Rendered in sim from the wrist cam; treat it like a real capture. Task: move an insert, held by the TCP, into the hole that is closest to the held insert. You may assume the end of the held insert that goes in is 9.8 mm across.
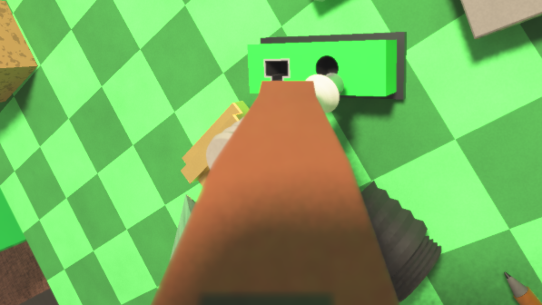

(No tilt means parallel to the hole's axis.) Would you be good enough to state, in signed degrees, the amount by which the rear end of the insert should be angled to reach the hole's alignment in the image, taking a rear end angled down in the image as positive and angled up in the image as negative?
-13°
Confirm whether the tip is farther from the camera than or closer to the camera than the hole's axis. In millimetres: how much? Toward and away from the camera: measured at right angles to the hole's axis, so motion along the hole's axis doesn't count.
Closer, 4.6 mm
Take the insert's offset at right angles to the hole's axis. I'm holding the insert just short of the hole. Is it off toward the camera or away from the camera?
It's off toward the camera.
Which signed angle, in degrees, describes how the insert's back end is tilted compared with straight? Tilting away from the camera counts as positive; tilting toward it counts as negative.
+6°
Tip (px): [333, 83]
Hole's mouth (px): [326, 68]
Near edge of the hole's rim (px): [338, 65]
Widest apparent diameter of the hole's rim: 25 px
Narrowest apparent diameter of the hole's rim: 23 px
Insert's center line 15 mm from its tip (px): [318, 95]
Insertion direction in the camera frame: [0.46, -0.18, 0.87]
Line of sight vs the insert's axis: 32°
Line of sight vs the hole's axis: 23°
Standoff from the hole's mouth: 6.5 mm
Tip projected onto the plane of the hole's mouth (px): [339, 82]
